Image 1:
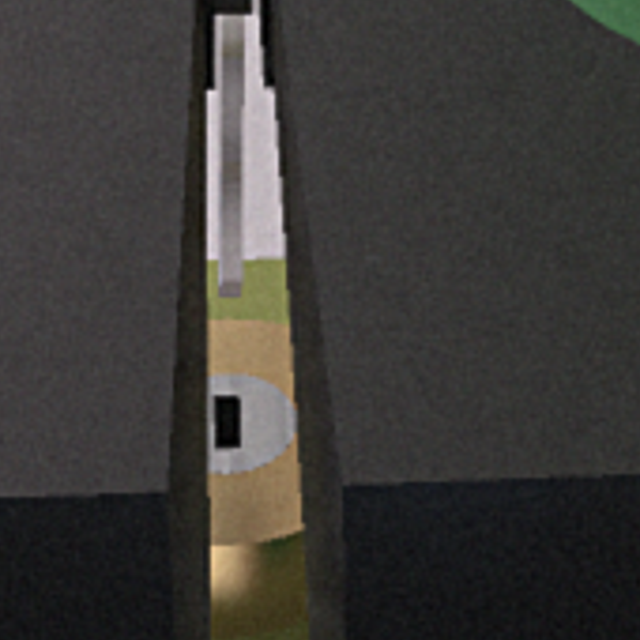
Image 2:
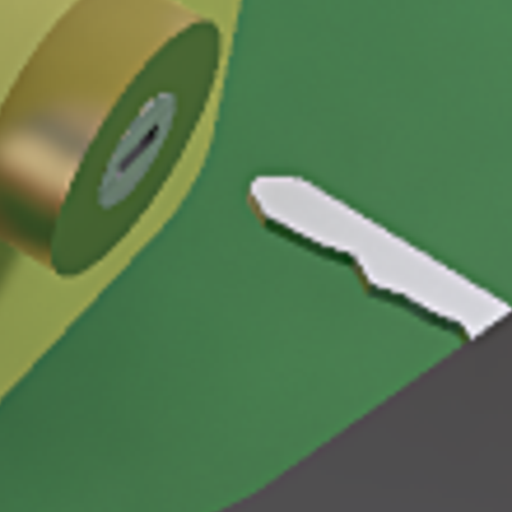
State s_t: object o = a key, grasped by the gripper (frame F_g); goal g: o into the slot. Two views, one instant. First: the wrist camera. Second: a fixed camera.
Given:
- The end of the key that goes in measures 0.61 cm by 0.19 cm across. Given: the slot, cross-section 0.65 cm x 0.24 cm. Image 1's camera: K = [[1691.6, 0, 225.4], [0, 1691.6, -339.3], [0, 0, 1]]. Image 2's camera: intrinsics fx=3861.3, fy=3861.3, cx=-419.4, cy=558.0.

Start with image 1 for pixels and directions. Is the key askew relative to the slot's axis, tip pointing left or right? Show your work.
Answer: Tip at [230, 290]
20 mm back along its center line: [231, 86]
If it were straight, that would be at [221, 87]
The difference has a component of 9.9 px right
At about 11.91 px/mm, that's 9.9 / 11.91 = 0.8 mm
Its rear end leans asin(0.8 / 20) = 2° that way, so its tip points left
Final answer: left

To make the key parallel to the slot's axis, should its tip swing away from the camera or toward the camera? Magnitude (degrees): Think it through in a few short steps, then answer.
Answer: If it were straight, the key would be seen about 53° from end-on
It's seen about 53° from end-on
Its rear end leans 53 - 53 = 0°
Final answer: 0°

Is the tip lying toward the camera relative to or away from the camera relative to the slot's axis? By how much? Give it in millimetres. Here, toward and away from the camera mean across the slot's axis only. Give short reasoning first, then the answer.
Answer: Image 1: tip at [230, 290], slot at [227, 422]
Image 2: tip at [253, 188], slot at [137, 150]
Let g be the gap along the axis, d the offset away from image 1's camera, and s the offset to the right in image 1
s ≈ 0.7 mm
In image 1 it looks 10.5 mm out along the axis: 0.76 g + 0.65 d = 10.5
In image 2 it looks -2.4 mm across the axis (down is positive): -0.8 d + 0.6 s = -2.4
Solving: g = 10.8 mm, d = 3.5 mm
Final answer: away, 3.5 mm
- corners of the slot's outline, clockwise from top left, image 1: [213, 396], [239, 395], [241, 449], [213, 450]
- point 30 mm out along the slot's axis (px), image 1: [214, 118]
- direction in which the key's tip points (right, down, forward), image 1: [-0.01, 0.96, 0.28]
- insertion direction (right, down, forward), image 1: [0.04, 0.96, 0.29]
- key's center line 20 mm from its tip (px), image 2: [435, 300]
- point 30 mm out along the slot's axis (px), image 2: [410, 311]
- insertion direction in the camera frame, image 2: [-0.78, -0.52, 0.35]
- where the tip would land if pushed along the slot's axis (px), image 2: [157, 132]
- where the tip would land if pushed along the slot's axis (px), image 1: [234, 393]
